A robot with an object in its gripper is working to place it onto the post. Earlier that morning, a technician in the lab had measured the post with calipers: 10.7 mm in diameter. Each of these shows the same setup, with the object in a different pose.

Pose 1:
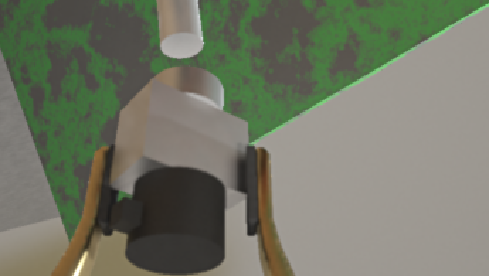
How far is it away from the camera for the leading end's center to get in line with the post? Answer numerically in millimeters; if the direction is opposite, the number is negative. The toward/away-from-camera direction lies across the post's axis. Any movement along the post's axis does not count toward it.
-5.0

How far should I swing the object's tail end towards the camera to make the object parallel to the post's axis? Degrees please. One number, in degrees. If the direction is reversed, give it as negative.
-8

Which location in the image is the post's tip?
[181, 45]

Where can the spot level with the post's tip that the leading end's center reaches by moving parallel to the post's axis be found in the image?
[183, 57]

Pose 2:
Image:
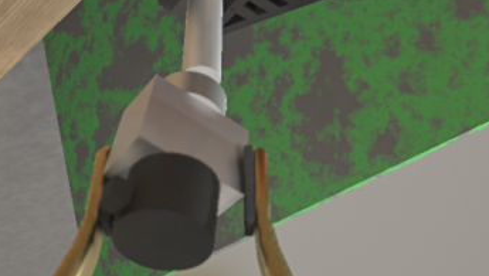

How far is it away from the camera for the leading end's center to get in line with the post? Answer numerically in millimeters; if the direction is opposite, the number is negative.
3.5

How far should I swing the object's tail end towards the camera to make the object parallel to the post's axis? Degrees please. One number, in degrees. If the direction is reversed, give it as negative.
-10

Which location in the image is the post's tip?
[201, 79]

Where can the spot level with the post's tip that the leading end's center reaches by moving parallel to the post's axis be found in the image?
[193, 70]

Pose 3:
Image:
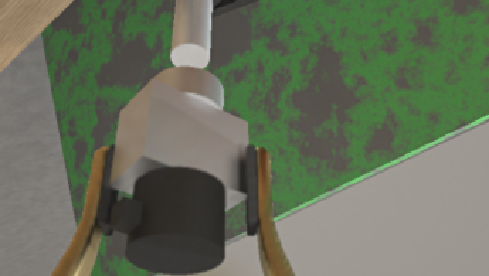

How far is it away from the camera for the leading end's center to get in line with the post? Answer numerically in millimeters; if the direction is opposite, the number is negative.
4.1

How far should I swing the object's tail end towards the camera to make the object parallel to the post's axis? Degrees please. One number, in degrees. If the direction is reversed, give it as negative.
0

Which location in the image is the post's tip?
[190, 57]

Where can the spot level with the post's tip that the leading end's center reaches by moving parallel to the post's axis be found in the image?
[190, 47]
